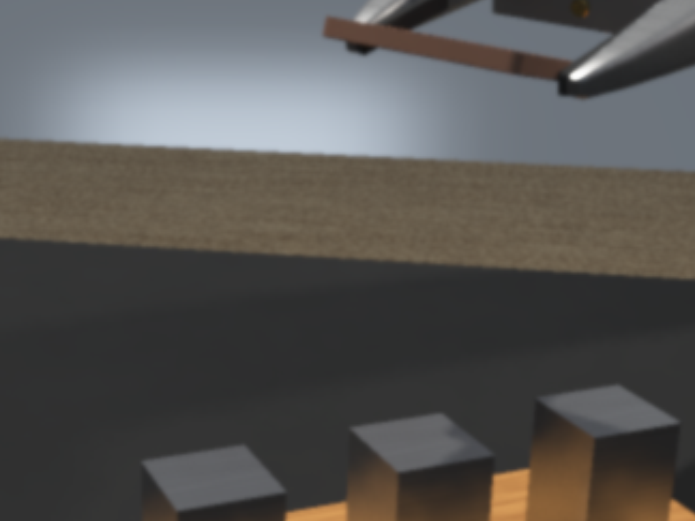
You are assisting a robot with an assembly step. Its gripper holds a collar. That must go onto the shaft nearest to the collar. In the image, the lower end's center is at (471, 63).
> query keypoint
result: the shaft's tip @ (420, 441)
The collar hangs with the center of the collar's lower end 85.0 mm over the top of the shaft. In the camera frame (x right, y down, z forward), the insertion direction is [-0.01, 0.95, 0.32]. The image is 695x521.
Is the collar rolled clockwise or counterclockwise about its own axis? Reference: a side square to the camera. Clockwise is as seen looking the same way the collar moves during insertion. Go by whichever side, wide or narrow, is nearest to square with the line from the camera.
clockwise
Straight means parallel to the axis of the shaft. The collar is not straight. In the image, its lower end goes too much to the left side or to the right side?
left
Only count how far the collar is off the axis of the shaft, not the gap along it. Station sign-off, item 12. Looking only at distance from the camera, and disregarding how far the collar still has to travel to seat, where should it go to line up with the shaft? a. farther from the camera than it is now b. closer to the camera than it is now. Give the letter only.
a
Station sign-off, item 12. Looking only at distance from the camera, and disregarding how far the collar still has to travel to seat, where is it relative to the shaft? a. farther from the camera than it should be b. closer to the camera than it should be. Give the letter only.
b
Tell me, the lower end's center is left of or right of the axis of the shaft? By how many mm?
5.7 mm right
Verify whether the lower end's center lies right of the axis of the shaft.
yes
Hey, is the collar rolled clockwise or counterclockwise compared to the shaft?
counterclockwise
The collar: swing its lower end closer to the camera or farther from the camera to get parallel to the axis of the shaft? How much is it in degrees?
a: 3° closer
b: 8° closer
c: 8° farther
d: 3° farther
c
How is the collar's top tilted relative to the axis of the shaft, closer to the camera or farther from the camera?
farther
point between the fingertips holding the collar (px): (455, 64)
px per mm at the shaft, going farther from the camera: 1.9
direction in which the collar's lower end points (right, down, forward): [-0.18, 0.96, 0.21]
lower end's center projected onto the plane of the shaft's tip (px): (446, 449)
